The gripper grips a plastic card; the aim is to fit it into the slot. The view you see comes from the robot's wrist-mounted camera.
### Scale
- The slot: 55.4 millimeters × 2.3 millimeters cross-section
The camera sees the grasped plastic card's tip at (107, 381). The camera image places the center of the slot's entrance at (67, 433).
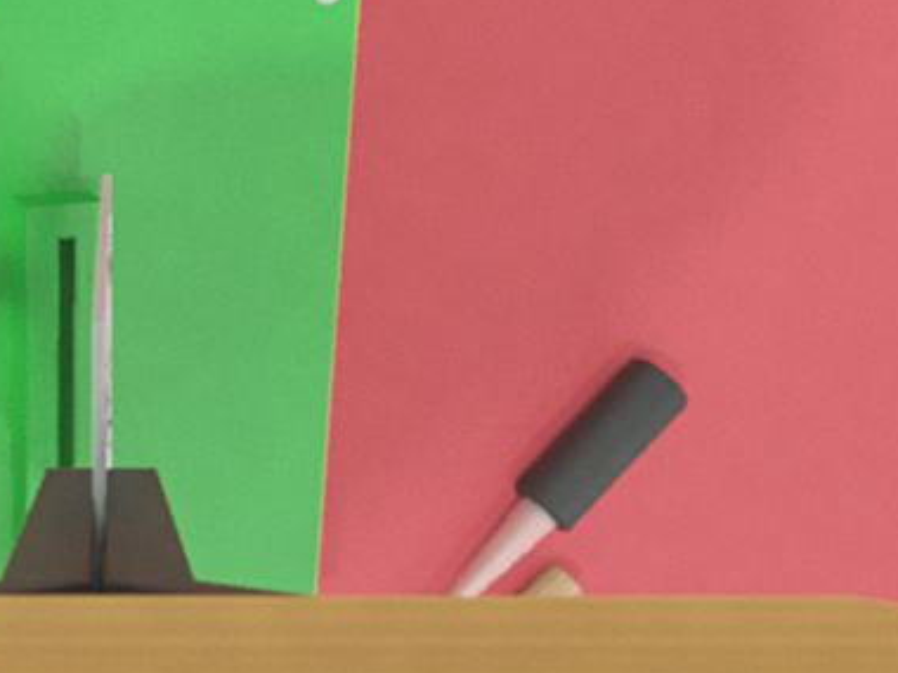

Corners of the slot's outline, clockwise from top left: (60, 240), (76, 238), (73, 608), (58, 611)
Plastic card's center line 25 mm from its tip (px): (106, 435)
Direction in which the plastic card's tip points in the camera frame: [0.00, -0.28, 0.96]
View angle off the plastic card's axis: 15°
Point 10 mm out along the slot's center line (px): (92, 460)
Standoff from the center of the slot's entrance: 0.9 cm
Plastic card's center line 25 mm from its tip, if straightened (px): (183, 450)
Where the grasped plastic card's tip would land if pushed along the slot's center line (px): (83, 359)

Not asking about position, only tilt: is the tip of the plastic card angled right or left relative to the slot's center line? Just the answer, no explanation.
Right

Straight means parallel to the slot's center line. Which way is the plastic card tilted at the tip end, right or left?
Right

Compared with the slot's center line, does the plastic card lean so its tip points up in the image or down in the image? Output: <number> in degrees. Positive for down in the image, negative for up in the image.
6

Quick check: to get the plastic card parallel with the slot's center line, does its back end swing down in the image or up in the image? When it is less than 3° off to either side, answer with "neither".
Down

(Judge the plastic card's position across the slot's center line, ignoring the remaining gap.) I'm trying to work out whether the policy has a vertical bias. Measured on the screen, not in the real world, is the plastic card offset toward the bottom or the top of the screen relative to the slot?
Top

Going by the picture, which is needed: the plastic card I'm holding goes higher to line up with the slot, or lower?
lower
